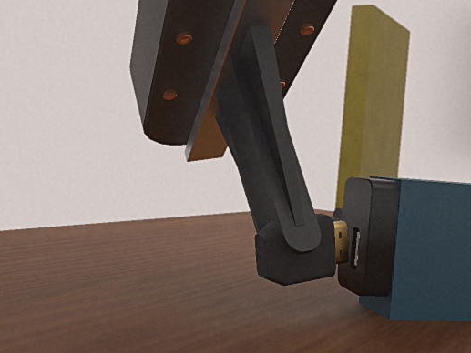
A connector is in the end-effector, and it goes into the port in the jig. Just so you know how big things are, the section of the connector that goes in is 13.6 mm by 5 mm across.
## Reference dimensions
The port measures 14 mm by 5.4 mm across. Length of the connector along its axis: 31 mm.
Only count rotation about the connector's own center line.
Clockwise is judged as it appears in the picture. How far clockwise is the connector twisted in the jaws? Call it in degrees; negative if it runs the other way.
31
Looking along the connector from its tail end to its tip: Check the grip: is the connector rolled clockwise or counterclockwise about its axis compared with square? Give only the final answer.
clockwise
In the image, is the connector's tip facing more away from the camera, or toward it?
away
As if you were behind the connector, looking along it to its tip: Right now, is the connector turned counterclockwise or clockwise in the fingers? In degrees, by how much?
31 degrees clockwise
